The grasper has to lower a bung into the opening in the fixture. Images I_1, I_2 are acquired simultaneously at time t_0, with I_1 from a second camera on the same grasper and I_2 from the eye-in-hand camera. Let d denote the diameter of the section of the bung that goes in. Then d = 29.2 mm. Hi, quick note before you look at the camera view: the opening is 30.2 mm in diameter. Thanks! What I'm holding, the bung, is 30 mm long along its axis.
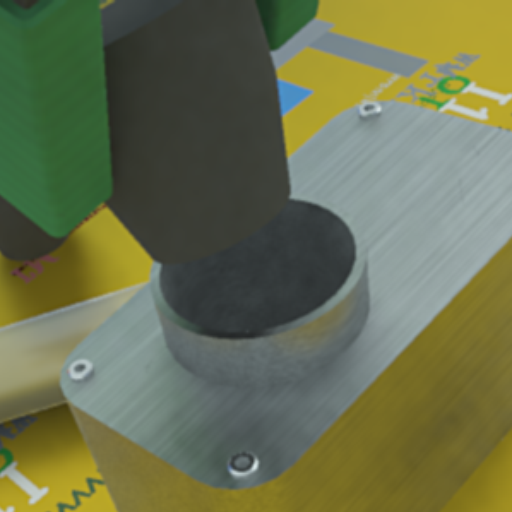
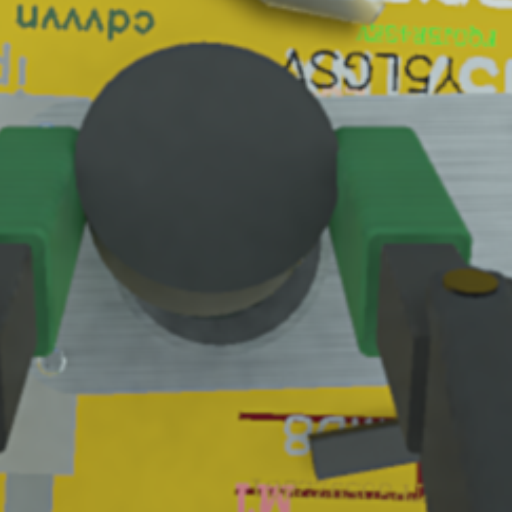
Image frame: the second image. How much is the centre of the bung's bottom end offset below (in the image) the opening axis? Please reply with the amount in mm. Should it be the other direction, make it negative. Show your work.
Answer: Leading end at (194, 237), opening at (220, 243)
Gap along the axis ≈ 9.9 mm
Pushed straight in, it lands at (192, 233)
Its miss has a component of 10.0 px up in the image
Scale that way ≈ 6.77 px/mm
Offset = 10.0 / 6.77 = 1.5 mm
=> -1.5
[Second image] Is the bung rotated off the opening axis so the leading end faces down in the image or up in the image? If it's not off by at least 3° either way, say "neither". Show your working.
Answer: Leading end at (194, 237)
20 mm back along its center line: (203, 189)
If it were straight, that would be at (200, 246)
The difference has a component of 56.3 px up in the image
At about 8.18 px/mm, that's 56.3 / 8.18 = 6.9 mm
Its rear end leans asin(6.9 / 20) = 20° that way, so its leading end points down in the image
=> Down
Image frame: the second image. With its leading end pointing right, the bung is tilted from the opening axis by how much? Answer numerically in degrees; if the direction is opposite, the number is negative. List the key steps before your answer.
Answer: Leading end at (194, 237)
20 mm back along its center line: (203, 189)
If it were straight, that would be at (200, 246)
The difference has a component of 3.9 px right
At about 8.14 px/mm, that's 3.9 / 8.14 = 0.5 mm
Its rear end leans asin(0.5 / 20) = 1° that way, so its leading end points left
=> -1
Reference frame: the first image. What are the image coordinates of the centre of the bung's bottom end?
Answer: (218, 220)
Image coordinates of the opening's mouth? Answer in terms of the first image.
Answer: (255, 261)
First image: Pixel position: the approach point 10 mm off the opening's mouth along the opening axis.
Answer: (245, 206)
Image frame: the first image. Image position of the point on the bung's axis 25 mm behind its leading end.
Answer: (141, 47)
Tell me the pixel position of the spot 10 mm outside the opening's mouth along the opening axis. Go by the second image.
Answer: (224, 248)
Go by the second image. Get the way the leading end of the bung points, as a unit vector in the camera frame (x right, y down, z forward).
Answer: [-0.07, 0.35, 0.94]
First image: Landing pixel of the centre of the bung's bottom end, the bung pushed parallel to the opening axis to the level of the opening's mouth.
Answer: (230, 274)
